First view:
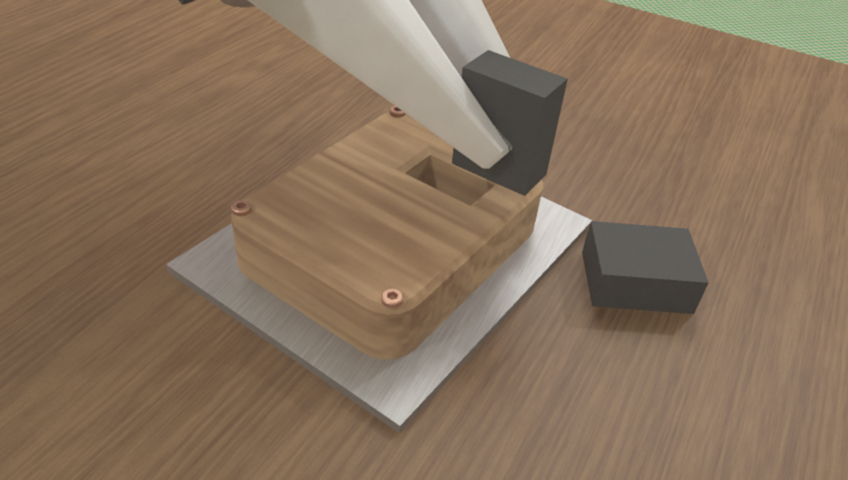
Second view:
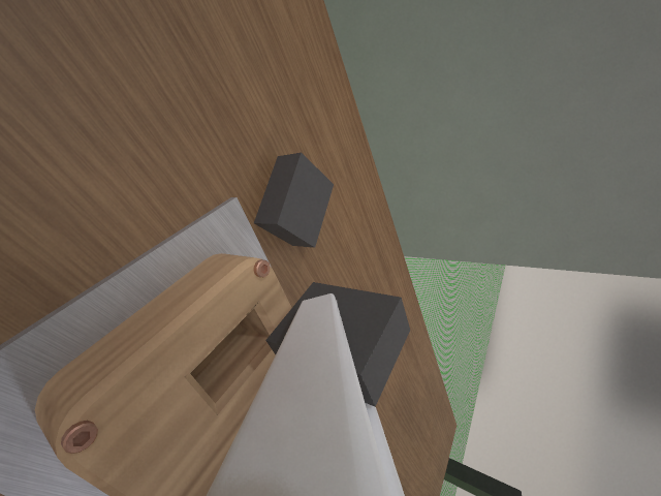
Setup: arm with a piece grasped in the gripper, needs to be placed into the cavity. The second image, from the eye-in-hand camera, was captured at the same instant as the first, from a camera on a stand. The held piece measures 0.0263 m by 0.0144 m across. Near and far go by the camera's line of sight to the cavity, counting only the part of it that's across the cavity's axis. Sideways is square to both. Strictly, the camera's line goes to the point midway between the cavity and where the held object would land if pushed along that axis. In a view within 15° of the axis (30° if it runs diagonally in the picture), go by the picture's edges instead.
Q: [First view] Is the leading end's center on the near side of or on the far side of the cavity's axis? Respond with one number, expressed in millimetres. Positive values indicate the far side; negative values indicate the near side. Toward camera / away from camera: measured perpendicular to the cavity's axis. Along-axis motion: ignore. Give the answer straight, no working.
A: -9.5

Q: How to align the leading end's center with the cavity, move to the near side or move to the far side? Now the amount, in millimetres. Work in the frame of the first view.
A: far side, 9.5 mm

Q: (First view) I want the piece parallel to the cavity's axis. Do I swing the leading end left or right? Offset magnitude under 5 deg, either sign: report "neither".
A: neither

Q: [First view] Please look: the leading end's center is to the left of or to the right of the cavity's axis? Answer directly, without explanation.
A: right

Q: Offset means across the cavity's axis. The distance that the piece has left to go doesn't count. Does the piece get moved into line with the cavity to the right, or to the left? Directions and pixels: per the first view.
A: left
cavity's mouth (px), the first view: (449, 174)
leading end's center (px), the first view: (498, 169)
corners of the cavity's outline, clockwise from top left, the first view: (404, 168), (430, 150), (495, 180), (470, 201)
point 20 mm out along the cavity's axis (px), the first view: (455, 123)
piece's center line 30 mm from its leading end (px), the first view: (513, 83)
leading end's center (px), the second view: (299, 323)
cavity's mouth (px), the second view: (239, 355)
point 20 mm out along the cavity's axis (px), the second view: (283, 374)
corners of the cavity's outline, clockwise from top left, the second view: (257, 309), (275, 339), (219, 405), (193, 375)
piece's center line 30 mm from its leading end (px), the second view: (377, 346)
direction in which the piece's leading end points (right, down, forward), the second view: [-0.80, -0.07, 0.60]
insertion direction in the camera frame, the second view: [-0.80, -0.07, 0.60]
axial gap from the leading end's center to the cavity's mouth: 11.4 mm
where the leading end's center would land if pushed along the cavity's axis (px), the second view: (276, 316)
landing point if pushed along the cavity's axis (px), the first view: (494, 197)

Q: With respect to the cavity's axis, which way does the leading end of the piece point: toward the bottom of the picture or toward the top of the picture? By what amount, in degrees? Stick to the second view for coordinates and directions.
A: 0.0 deg
